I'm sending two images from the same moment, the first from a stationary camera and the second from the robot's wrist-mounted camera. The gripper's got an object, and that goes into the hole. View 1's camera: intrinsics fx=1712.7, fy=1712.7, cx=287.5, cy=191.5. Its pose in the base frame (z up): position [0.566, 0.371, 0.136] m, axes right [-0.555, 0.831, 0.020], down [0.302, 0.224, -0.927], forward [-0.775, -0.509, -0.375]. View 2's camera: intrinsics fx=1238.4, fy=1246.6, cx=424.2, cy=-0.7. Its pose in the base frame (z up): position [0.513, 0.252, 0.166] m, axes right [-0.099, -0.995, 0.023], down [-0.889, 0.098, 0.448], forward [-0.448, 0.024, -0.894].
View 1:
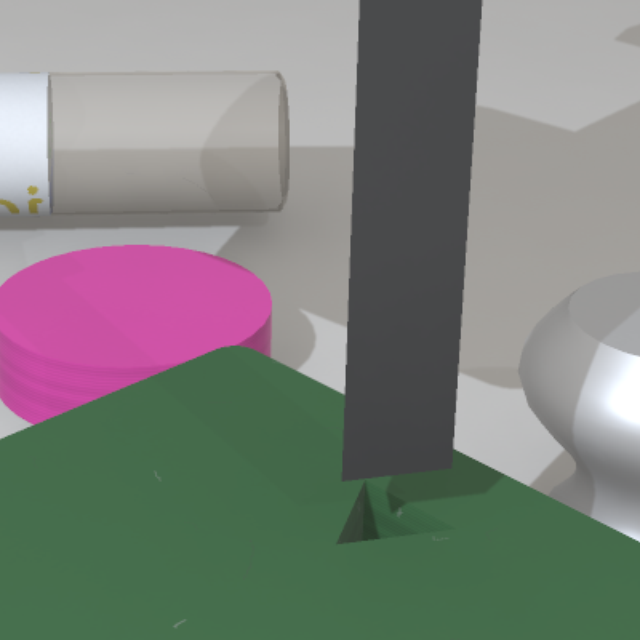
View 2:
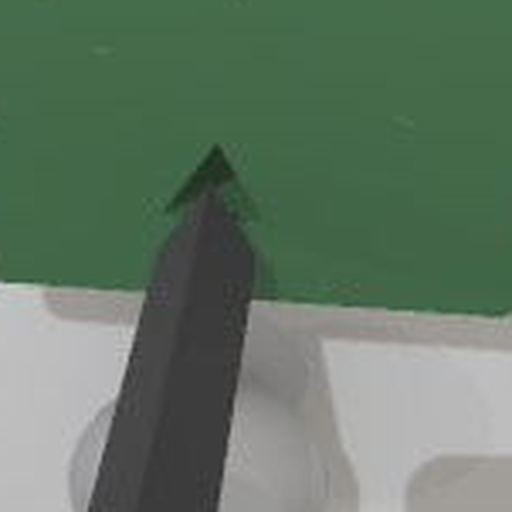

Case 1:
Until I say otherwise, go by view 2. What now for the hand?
It's lined up and straight, so slide it straight in.
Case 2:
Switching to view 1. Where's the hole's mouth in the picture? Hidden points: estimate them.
(385, 517)
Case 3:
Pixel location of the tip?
(387, 457)
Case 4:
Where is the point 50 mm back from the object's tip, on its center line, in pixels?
(407, 41)
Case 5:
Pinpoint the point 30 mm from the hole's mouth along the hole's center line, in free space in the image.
(397, 284)
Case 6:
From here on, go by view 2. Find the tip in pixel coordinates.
(208, 229)
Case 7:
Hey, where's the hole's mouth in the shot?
(214, 194)
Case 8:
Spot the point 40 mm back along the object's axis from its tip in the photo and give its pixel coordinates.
(156, 471)
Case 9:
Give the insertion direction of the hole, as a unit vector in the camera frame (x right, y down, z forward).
[-0.02, -0.45, 0.89]
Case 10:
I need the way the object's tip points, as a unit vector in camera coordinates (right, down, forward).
[-0.02, -0.45, 0.89]
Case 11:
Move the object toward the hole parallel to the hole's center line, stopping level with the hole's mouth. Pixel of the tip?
(216, 194)
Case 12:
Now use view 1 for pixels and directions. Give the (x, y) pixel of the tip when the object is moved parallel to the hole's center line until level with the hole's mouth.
(384, 516)
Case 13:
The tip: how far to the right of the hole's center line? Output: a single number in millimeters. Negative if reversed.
0
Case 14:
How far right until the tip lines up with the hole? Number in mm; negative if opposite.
0
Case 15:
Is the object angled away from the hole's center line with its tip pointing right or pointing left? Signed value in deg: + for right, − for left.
0
